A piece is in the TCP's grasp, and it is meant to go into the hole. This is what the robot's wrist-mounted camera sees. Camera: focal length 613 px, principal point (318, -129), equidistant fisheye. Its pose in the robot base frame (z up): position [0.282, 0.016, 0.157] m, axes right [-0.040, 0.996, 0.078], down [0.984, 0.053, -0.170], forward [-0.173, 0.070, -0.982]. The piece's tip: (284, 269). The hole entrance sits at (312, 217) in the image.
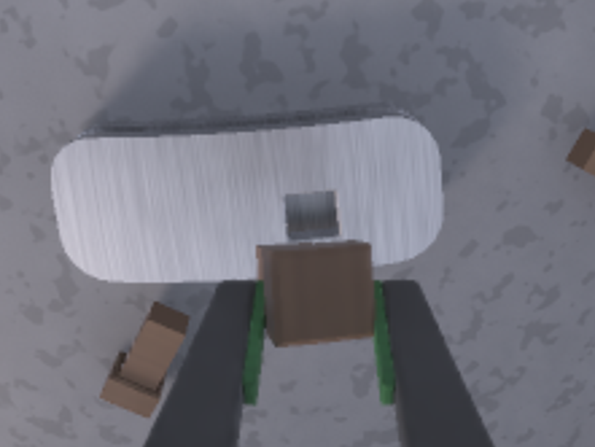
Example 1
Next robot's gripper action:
Swing the piece's tail end 11° left and 19° away from the camera, pivoting on its tip. Roll it 5° counterclockwise, as seen from its tail end. Move the piece 7.2 mm right. Then push it straight in.

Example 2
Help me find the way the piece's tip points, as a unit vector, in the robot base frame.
[0.34, -0.14, -0.93]

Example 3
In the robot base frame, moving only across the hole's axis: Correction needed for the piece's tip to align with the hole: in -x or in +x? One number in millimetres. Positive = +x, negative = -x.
-0.6

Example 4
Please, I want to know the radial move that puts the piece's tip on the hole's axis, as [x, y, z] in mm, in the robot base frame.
[-0.6, 7.2, 0.0]

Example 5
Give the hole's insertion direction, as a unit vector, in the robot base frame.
[0.00, 0.00, -1.00]

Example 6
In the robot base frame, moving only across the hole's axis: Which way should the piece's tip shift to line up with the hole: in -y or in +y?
+y

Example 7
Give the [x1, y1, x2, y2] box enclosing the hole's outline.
[283, 191, 340, 242]

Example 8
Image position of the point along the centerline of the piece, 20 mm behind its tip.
(305, 283)

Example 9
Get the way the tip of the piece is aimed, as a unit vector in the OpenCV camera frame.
[-0.22, 0.49, 0.84]

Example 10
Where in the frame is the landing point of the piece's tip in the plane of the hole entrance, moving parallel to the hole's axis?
(281, 219)

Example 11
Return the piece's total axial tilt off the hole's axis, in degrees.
22
